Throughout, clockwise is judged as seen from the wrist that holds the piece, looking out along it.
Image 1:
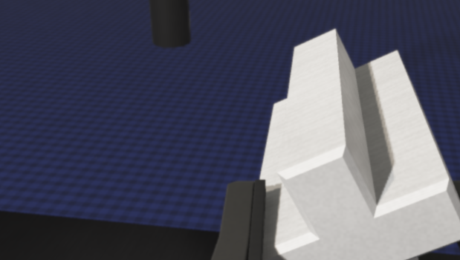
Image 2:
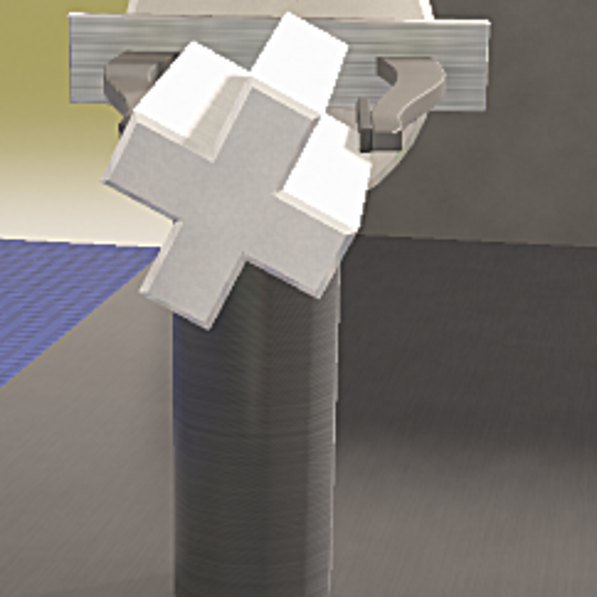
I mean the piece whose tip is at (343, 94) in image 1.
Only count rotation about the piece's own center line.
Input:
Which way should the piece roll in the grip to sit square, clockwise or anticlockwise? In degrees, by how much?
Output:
clockwise, 27 degrees
